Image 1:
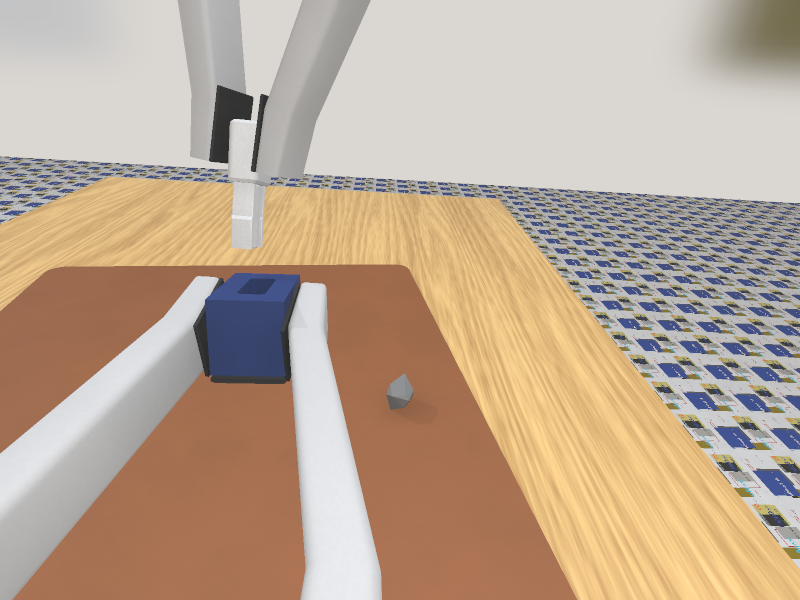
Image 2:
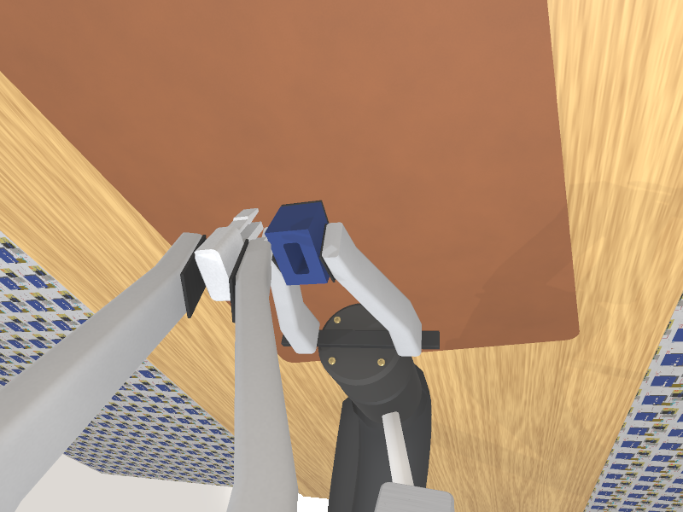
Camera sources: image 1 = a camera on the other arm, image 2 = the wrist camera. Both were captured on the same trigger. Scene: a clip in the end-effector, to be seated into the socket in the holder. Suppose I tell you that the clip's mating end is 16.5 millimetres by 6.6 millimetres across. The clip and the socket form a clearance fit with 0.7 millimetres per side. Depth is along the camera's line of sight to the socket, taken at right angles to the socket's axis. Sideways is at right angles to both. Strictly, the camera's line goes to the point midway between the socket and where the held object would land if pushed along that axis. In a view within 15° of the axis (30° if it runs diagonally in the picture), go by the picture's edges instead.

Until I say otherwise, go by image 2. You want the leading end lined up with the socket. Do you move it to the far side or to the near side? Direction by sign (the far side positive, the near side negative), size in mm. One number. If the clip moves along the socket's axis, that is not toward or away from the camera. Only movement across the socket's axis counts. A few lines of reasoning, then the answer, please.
Image 2: leading end at (255, 225), socket at (296, 259)
Image 1: leading end at (247, 247), socket at (257, 285)
Let g be the gap along the axis, d the offset away from image 2's camera, and s the offset to the right in image 2
s ≈ -22.3 mm
In image 2 it looks -5.6 mm out along the axis: 0.69 g + 0.73 d + 0.06 s = -5.6
In image 1 it looks 13.0 mm out along the axis: 0.97 g - 0.15 d - 0.21 s = 13.0
Solving: g = 6.7 mm, d = -12.2 mm
=> 12.2

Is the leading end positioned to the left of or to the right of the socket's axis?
left

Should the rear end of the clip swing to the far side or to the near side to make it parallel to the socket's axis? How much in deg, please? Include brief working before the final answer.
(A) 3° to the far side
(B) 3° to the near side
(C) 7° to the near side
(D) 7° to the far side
If it were straight, the clip would be seen about 42° from end-on
It's seen about 35° from end-on
Its rear end leans 42 - 35 = 7° to the near side, so its leading end points to the far side
=> D

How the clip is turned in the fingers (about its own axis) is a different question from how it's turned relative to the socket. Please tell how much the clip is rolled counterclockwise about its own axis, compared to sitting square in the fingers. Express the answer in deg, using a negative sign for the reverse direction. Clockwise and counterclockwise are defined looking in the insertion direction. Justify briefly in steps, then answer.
Across its leading end, its midline runs from (250, 208) to (260, 241)
Square in the fingers, that would run from (255, 209) to (255, 240)
So it's rolled about 17° counterclockwise
=> 17
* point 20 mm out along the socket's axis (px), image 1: (254, 217)
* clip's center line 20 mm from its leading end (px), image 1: (249, 186)
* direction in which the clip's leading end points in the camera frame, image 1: [-0.09, 0.98, 0.15]
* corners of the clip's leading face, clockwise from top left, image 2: (242, 209), (257, 208), (267, 240), (253, 241)
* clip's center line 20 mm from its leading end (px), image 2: (236, 249)
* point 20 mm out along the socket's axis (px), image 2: (282, 289)
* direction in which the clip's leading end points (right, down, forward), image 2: [0.19, -0.51, 0.84]
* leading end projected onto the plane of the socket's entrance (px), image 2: (261, 216)
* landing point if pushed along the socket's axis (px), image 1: (248, 267)
